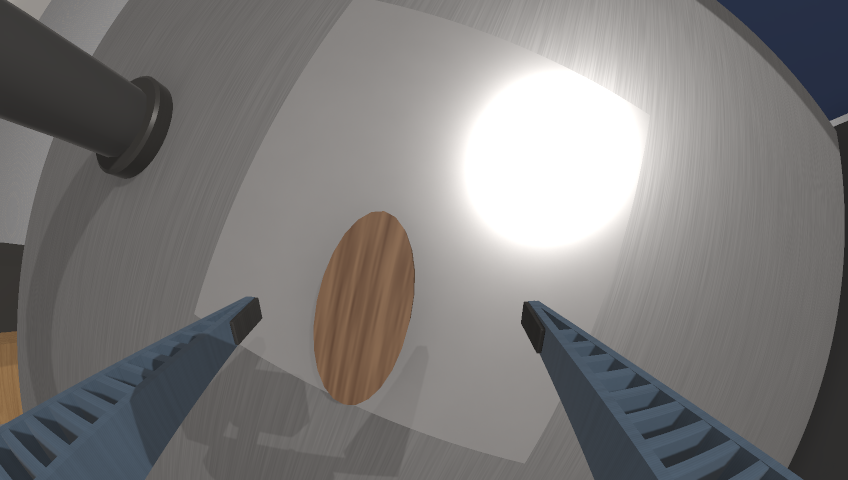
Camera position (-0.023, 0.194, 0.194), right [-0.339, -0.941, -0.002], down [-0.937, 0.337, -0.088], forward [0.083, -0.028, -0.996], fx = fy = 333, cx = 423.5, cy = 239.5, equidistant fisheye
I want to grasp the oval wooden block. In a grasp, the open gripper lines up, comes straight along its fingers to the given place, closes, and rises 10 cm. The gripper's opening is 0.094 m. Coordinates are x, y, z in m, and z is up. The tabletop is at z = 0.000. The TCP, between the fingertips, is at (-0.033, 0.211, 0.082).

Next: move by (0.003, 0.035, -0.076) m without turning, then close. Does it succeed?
Yes.

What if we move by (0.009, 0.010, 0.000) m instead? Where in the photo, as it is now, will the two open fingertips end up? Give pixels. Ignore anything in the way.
(232, 292) and (486, 298)

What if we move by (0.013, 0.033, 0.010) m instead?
(173, 300) and (419, 315)

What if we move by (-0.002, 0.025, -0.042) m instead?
(261, 315) and (448, 322)

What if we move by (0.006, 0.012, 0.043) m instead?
(154, 313) and (519, 333)
